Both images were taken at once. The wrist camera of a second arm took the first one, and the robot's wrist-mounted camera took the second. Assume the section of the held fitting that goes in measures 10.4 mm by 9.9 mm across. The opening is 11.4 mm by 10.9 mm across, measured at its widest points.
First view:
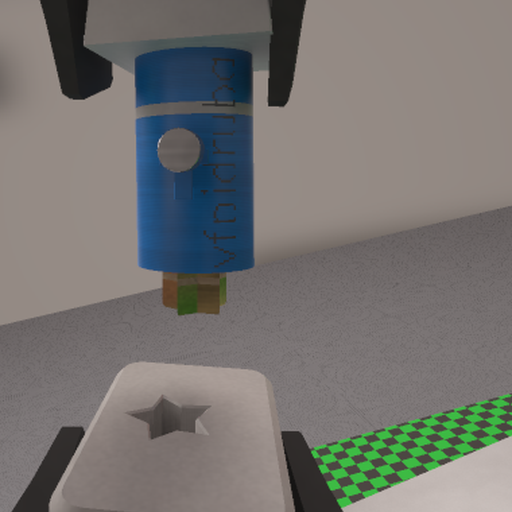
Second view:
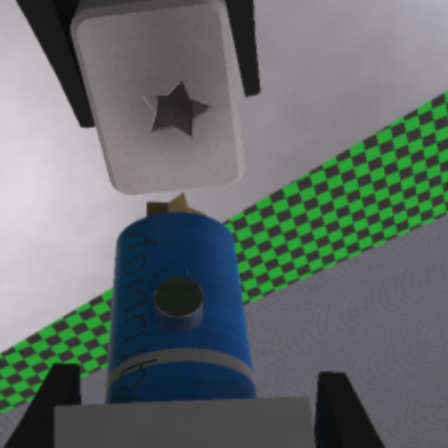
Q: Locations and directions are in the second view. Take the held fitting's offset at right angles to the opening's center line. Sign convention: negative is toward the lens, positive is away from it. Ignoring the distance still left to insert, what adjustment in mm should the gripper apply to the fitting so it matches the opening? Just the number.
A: -13.3
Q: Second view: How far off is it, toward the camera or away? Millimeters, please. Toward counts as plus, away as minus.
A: -13.3 mm
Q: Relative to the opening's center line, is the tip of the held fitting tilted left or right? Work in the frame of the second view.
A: left
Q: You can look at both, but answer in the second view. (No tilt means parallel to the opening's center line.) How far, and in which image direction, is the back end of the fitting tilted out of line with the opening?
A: 3° to the right
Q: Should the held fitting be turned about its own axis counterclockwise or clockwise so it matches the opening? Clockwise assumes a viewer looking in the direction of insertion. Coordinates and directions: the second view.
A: counterclockwise
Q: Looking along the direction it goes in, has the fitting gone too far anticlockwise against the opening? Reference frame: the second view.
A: No
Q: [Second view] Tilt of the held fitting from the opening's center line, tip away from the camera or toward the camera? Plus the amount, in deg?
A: 1 deg toward
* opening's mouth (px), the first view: [171, 416]
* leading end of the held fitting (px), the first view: [195, 308]
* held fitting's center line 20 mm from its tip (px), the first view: [194, 181]
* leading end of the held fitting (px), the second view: [174, 214]
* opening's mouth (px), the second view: [175, 111]
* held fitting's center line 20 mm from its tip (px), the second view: [177, 316]
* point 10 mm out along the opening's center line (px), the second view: [174, 146]
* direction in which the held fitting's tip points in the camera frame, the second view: [-0.04, -0.54, 0.84]
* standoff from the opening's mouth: 11.1 mm
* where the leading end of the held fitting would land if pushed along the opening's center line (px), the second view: [175, 172]
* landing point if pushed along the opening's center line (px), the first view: [193, 376]
